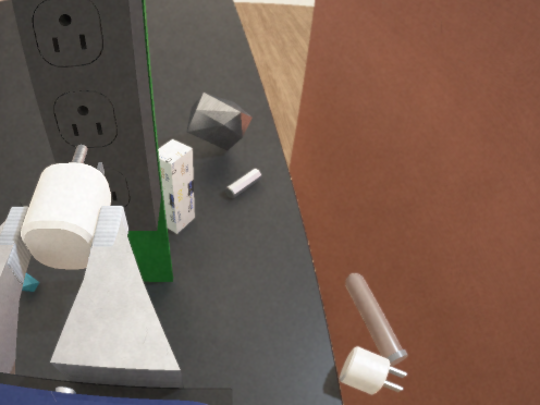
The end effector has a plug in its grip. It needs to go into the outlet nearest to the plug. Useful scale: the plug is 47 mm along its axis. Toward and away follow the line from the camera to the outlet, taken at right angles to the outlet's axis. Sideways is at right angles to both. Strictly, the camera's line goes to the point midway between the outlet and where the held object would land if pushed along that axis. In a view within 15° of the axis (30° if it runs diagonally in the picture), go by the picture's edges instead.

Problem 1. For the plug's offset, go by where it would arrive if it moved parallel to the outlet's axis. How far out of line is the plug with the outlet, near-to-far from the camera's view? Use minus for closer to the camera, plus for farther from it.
-4 mm

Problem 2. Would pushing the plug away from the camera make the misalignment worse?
No

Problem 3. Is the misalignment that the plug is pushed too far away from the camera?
No

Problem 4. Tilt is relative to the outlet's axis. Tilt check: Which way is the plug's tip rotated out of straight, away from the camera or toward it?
The tip is rotated 3° toward the camera.

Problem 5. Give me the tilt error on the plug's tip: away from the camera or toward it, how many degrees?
Toward the camera, 3°

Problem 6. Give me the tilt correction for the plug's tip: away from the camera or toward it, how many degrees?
Away from the camera, 3°

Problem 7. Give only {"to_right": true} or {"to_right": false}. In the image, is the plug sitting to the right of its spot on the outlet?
{"to_right": true}

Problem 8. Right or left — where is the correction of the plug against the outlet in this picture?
Left

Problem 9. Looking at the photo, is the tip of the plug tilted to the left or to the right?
To the left.

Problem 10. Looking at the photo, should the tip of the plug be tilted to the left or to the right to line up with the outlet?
To the right.

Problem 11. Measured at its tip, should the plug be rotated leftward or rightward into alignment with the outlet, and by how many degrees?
Rightward, 2°
